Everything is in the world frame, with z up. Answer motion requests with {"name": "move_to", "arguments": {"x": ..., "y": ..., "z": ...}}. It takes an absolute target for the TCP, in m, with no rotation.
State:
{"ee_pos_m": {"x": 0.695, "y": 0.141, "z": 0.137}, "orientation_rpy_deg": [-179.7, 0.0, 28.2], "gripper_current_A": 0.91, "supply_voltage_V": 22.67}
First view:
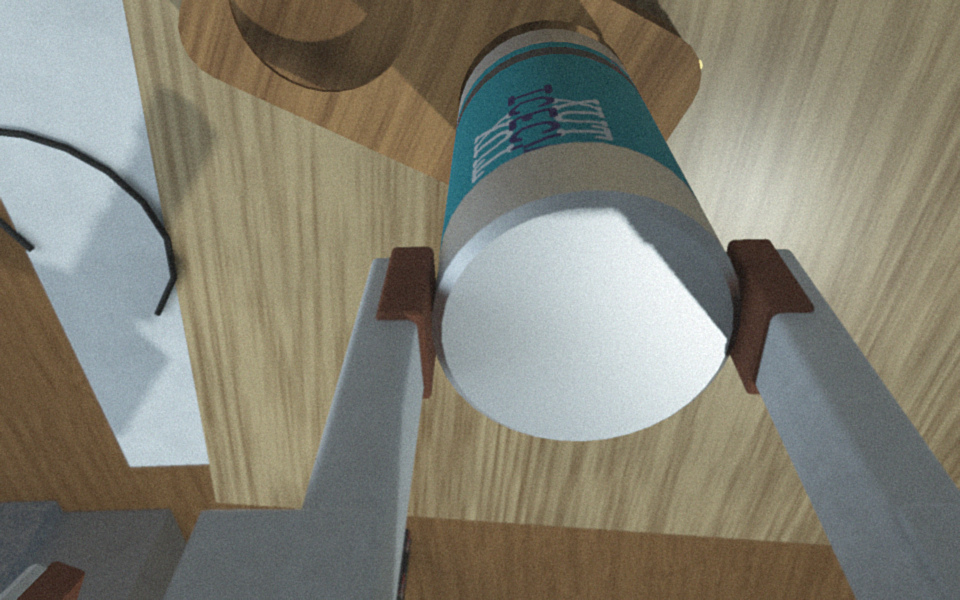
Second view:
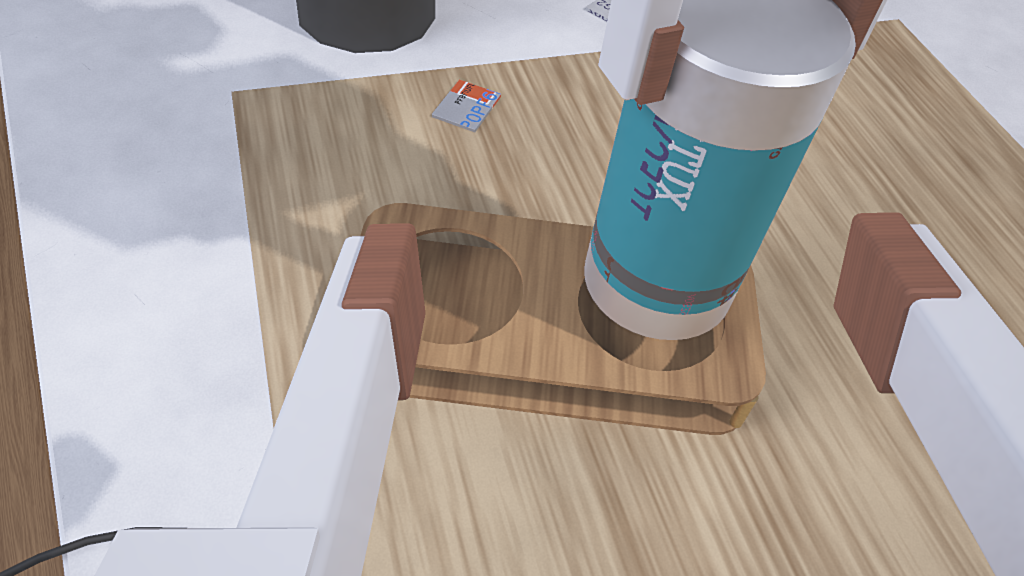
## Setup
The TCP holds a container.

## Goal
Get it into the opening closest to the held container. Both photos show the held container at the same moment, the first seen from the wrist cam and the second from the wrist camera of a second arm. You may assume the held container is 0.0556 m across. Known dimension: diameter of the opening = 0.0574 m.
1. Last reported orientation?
[-179.7, 0.0, 28.2]
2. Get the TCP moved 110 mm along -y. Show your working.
Now at {"x": 0.695, "y": 0.141, "z": 0.137}
Move by {"x": 0.000, "y": -0.110, "z": 0.000}
x: 0.695 + 0.000 = 0.695
y: 0.141 - 0.110 = 0.031
z: 0.137 + 0.000 = 0.137
Answer: {"name": "move_to", "arguments": {"x": 0.695, "y": 0.031, "z": 0.137}}
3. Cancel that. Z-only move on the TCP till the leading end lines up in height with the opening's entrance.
{"name": "move_to", "arguments": {"x": 0.695, "y": 0.141, "z": 0.123}}
